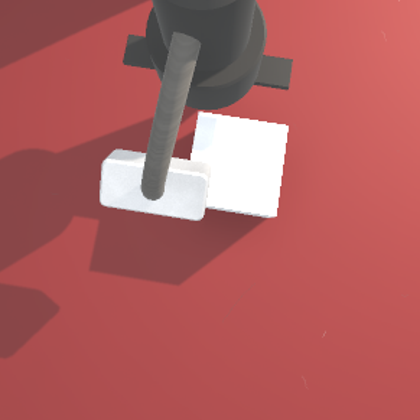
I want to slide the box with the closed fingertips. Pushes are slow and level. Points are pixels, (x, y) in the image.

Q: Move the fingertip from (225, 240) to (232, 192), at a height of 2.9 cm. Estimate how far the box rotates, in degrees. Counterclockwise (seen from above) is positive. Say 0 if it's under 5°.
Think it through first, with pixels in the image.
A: In the image, it goes mostly up.
The center of mass is at (235, 167).
The push's line passes through the center of mass.
Pushing up, through the center of mass, slides it with almost no turn.
Answer: 0
